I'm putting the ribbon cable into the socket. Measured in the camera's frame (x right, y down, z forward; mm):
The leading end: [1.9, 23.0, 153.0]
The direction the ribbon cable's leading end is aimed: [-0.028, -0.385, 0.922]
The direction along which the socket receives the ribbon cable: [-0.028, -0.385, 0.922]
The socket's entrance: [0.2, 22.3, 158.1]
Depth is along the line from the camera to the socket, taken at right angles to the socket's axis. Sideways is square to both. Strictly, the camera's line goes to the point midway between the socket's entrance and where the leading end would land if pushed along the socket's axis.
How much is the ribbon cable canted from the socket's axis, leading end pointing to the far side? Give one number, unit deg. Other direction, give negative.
0

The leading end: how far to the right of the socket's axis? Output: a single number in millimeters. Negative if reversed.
2

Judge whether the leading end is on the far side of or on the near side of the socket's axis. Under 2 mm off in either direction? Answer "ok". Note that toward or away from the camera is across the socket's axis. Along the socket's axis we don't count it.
ok
